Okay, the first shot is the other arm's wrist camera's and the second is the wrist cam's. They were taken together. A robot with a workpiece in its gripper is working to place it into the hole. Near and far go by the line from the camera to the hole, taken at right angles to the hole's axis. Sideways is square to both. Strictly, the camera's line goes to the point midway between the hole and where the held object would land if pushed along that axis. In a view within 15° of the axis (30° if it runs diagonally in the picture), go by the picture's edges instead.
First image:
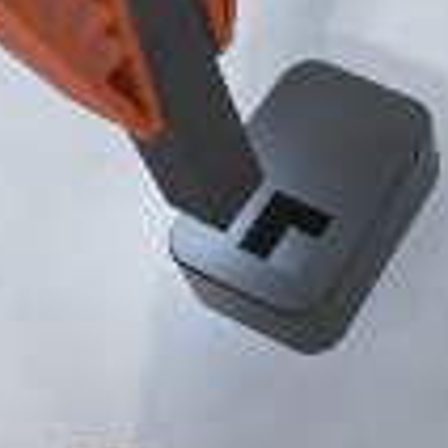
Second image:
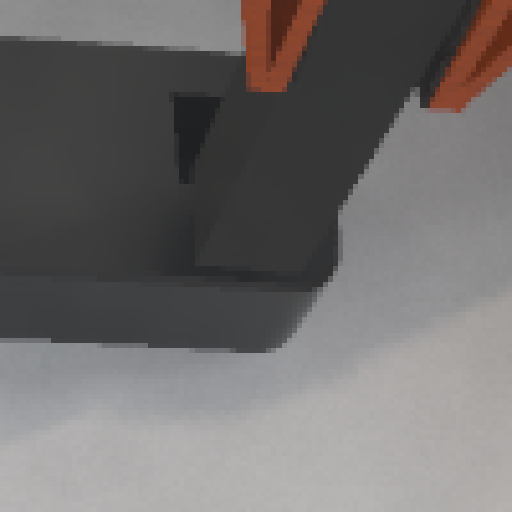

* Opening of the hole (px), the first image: [285, 231]
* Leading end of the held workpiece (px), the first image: [217, 191]
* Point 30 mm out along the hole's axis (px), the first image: [250, 148]
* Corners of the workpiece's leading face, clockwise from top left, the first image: [210, 150], [265, 178], [224, 234], [167, 205]
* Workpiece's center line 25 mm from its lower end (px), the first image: [182, 119]
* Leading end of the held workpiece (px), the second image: [245, 222]
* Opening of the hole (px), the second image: [226, 141]
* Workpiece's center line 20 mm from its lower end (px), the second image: [291, 133]
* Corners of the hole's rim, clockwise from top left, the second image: [172, 93], [271, 101], [281, 190], [179, 182]
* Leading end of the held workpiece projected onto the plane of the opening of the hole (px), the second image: [236, 239]
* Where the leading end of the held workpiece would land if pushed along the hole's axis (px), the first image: [222, 203]
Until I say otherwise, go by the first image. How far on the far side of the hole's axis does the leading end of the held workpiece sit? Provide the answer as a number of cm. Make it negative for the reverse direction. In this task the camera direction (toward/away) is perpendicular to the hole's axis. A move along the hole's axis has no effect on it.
1.1
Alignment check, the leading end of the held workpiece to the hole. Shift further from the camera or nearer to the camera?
Nearer
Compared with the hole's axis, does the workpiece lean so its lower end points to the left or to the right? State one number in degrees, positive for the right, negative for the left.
0
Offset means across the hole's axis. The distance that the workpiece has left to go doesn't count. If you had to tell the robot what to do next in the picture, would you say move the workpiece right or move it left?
I'd say move it right.
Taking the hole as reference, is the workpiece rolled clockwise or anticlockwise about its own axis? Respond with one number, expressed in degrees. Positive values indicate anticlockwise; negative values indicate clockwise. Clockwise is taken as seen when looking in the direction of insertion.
-1
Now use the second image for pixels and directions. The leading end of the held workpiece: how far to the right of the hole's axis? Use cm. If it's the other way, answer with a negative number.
0.6
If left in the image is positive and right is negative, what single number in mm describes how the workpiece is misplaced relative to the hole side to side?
-6 mm
